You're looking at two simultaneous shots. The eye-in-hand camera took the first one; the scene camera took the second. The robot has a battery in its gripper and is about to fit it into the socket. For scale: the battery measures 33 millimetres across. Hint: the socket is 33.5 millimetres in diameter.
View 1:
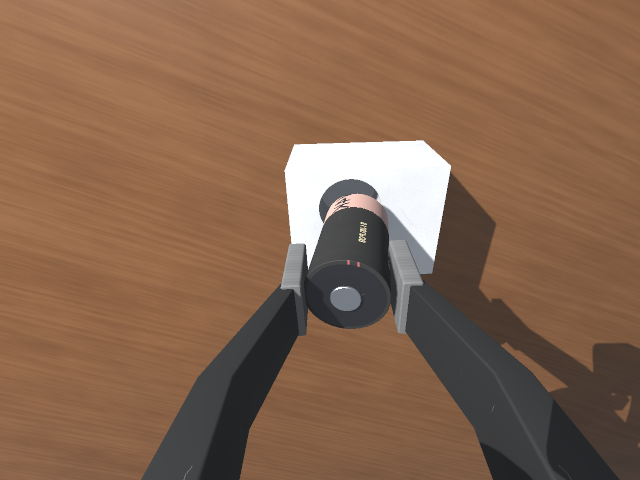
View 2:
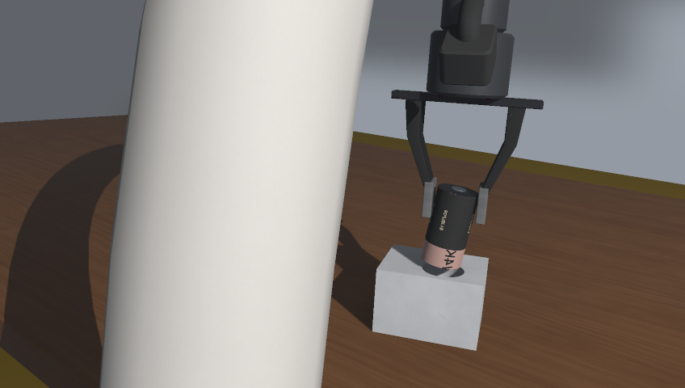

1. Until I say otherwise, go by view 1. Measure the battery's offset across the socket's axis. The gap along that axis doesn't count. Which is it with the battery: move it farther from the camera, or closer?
Move it closer to the camera, 6.2 mm.

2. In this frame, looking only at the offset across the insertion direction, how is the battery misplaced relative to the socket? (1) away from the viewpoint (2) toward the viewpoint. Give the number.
1

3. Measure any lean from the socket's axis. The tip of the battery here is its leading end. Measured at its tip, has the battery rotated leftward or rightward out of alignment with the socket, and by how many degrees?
Rightward, 8°

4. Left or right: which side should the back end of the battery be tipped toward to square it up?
Right

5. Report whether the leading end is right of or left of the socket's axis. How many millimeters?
right, 2.4 mm

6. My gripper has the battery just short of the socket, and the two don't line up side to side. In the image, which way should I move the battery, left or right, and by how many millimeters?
Left, 2.4 mm
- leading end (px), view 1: (356, 222)
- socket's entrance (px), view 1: (350, 208)
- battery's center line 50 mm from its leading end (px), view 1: (348, 279)
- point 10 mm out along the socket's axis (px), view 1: (351, 217)
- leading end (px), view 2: (440, 260)
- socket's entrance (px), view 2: (443, 269)
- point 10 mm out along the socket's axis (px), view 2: (444, 257)
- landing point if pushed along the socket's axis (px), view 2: (439, 266)
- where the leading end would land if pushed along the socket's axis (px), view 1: (356, 218)
